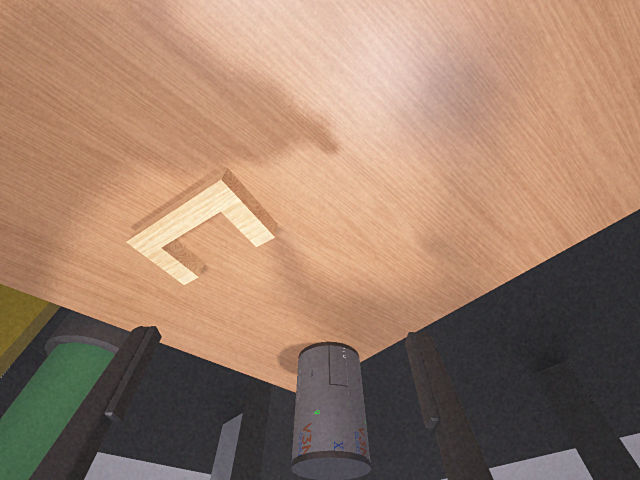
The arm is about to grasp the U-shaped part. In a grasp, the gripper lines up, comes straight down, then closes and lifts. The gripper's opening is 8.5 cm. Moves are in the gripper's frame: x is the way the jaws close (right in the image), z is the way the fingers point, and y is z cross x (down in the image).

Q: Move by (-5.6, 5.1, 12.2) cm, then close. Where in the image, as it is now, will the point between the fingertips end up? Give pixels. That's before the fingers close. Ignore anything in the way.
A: (229, 231)

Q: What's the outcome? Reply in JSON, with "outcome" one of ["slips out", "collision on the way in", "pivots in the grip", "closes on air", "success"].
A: {"outcome": "collision on the way in"}
